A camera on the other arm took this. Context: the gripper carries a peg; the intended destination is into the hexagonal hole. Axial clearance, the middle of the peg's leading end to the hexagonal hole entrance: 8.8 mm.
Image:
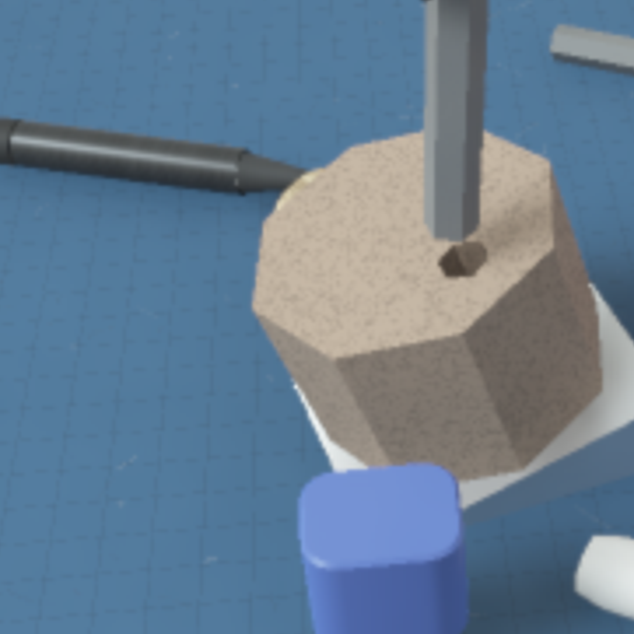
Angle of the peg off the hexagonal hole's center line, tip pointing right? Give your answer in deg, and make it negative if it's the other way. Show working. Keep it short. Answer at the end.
Tip at (451, 227)
30 mm back along its center line: (454, 98)
If it were straight, that would be at (401, 107)
The difference has a component of 52.7 px right
At about 5.58 px/mm, that's 52.7 / 5.58 = 9.4 mm
Its back end leans asin(9.4 / 30) = 18° that way, so its tip points left
Answer: -18
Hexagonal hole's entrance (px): (463, 259)
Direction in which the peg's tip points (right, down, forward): [-0.10, 0.66, 0.74]
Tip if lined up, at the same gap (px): (450, 227)
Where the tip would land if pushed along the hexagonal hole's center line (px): (464, 259)
